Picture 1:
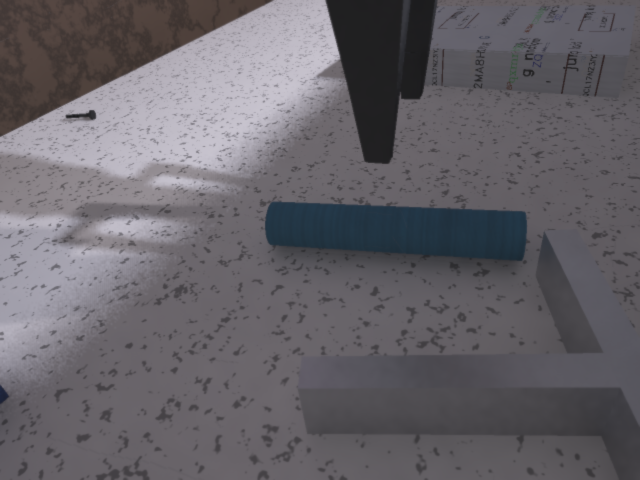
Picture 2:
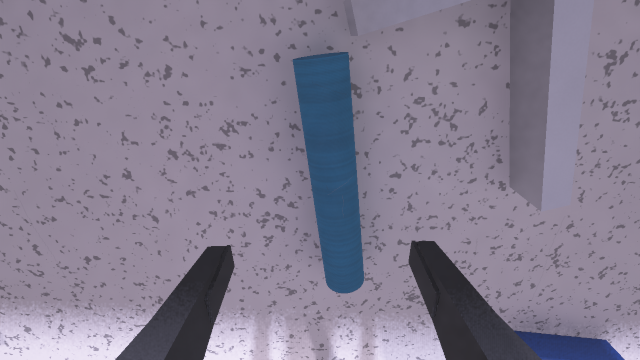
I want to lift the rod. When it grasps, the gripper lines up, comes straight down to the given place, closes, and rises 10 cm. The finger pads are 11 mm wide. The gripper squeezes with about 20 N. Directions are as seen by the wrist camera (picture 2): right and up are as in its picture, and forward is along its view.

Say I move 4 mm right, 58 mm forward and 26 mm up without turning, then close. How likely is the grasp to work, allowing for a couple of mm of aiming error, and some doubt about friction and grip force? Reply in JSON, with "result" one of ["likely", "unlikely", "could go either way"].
{"result": "likely"}
